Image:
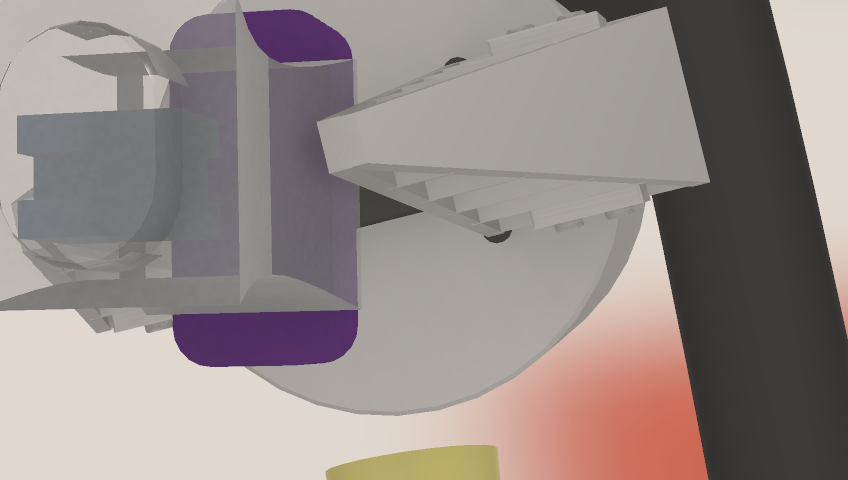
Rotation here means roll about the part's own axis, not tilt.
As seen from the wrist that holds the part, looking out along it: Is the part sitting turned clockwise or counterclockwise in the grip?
counterclockwise
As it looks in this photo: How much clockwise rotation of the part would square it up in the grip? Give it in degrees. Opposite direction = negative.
-12
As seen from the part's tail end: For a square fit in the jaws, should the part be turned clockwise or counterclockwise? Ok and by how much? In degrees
clockwise, 12°
